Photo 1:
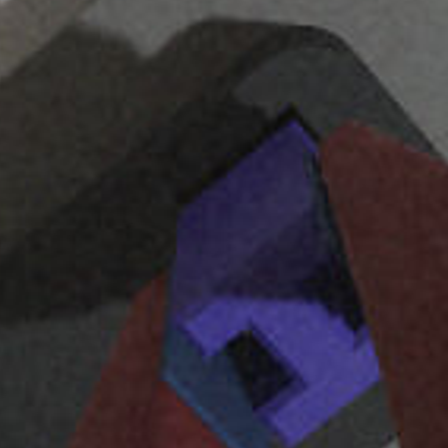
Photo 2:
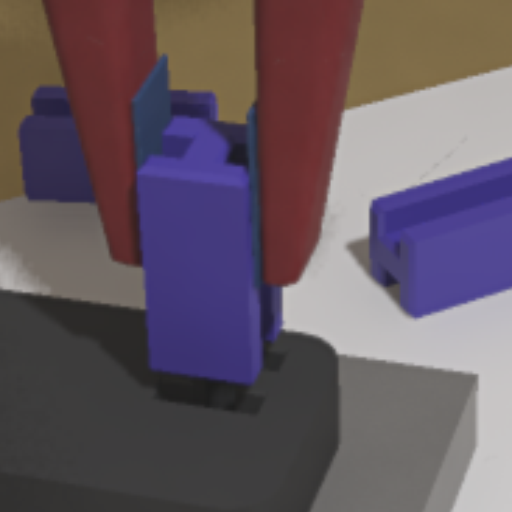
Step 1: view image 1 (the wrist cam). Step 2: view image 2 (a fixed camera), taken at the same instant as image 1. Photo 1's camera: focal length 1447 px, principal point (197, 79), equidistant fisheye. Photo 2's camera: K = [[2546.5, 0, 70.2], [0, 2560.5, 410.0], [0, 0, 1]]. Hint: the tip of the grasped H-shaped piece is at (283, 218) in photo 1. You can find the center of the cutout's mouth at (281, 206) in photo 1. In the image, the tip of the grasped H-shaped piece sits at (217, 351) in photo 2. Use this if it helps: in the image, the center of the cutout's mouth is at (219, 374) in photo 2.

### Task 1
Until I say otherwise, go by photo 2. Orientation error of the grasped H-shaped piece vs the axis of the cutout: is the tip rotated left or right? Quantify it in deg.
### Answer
0°

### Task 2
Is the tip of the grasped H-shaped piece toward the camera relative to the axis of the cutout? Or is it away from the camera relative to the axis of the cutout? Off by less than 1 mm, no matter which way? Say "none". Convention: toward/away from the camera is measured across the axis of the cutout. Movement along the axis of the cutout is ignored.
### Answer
none
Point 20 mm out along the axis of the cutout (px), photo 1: (288, 257)
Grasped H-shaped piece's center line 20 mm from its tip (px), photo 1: (291, 272)
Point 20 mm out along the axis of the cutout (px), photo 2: (213, 271)
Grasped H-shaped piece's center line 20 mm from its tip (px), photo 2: (212, 247)
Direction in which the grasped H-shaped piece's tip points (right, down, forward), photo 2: [0.08, 0.80, 0.59]
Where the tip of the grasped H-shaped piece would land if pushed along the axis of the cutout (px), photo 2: (219, 374)
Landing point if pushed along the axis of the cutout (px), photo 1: (281, 207)

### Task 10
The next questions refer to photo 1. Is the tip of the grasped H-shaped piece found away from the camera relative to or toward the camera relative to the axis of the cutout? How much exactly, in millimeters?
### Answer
0.1 mm away

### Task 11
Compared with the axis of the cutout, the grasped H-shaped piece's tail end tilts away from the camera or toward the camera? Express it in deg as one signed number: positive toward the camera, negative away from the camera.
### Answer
0
